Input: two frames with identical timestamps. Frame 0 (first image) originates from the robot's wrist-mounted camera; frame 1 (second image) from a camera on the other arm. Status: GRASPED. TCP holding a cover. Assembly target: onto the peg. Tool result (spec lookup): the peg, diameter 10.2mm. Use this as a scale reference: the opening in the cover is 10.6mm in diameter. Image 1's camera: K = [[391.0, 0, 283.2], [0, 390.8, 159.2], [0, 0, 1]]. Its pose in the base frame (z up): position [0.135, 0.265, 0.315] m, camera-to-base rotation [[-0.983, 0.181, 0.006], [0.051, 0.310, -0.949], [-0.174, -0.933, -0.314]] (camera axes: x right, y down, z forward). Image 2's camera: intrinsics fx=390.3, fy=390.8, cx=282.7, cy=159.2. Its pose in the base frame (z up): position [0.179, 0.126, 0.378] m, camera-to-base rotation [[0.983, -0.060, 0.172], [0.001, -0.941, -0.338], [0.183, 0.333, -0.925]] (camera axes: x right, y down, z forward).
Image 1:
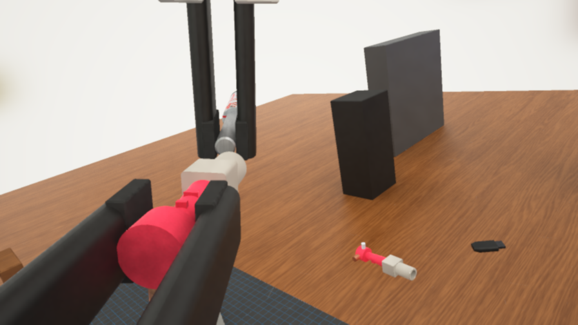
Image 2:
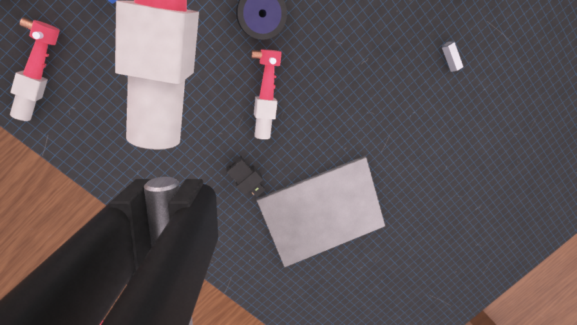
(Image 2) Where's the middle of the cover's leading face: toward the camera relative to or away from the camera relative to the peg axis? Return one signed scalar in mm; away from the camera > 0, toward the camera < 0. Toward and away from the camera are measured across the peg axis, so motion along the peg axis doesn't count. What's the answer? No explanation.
7.2
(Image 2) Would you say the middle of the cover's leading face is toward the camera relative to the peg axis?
No
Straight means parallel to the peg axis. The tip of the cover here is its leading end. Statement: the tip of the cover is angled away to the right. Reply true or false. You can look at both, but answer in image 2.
false
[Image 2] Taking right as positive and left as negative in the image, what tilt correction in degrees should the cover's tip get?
9°
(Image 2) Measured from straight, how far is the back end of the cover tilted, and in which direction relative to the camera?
6°, toward the camera
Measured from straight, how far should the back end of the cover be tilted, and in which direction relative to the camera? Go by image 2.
6°, away from the camera
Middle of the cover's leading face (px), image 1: (230, 167)
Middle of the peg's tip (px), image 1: (225, 147)
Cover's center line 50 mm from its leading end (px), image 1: (193, 209)
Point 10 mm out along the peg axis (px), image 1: (223, 153)
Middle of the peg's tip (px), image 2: (161, 182)
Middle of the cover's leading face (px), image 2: (153, 139)
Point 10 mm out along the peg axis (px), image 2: (157, 150)
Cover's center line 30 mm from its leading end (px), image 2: (159, 38)
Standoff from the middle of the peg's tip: 11.1 mm
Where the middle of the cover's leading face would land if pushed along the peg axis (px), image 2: (157, 174)
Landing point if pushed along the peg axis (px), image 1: (232, 160)
